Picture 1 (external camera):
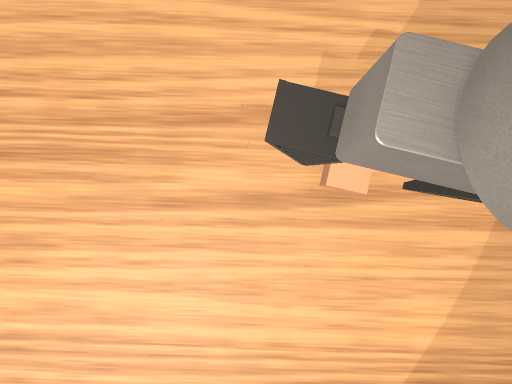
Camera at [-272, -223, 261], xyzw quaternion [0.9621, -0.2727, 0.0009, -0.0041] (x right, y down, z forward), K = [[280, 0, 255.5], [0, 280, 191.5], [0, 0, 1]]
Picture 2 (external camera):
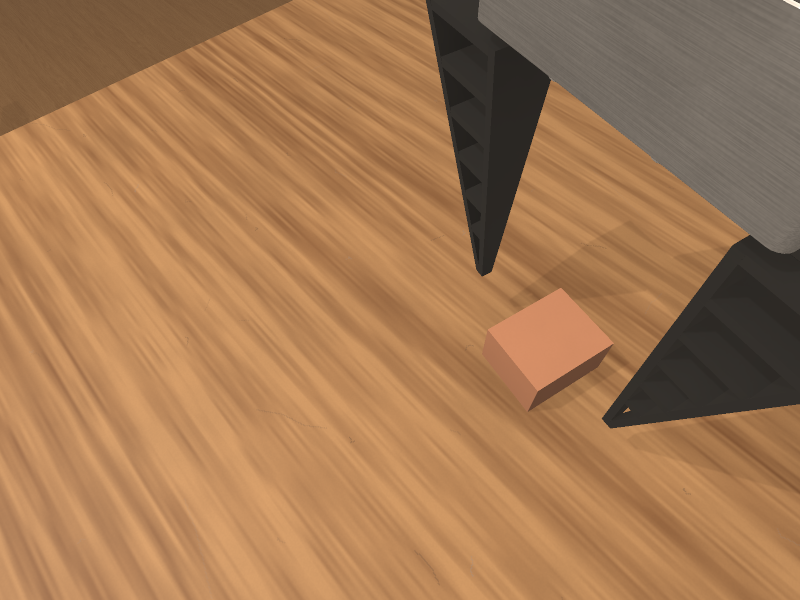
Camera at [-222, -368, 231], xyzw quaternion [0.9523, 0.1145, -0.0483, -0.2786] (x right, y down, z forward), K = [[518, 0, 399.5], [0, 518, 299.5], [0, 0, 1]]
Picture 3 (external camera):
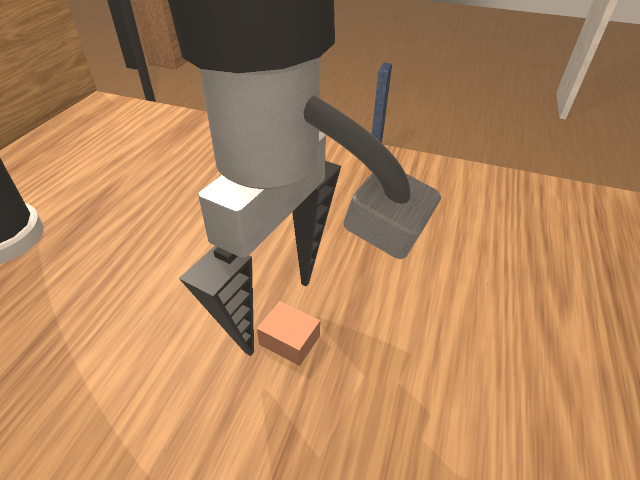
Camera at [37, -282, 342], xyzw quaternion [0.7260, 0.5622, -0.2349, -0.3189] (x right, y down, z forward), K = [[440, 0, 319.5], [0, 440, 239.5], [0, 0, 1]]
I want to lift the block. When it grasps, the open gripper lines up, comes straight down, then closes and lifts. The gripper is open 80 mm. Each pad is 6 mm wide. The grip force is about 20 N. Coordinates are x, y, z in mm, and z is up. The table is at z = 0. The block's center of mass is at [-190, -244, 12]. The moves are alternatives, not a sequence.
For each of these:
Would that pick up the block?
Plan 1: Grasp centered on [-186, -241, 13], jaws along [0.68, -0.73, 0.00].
Yes.
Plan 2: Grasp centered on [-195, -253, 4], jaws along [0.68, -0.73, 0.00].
Yes.
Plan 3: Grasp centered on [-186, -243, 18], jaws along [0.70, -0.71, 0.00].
Yes.
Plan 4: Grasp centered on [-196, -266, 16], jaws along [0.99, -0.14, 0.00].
No.
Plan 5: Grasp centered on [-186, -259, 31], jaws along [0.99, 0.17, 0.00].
No.
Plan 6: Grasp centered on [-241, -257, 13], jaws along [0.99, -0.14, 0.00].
No.
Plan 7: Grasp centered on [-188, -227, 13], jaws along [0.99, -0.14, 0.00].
No.
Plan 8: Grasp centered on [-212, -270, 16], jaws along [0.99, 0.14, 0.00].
No.
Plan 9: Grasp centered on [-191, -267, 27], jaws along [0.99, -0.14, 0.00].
No.
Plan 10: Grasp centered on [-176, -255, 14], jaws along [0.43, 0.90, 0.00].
No.
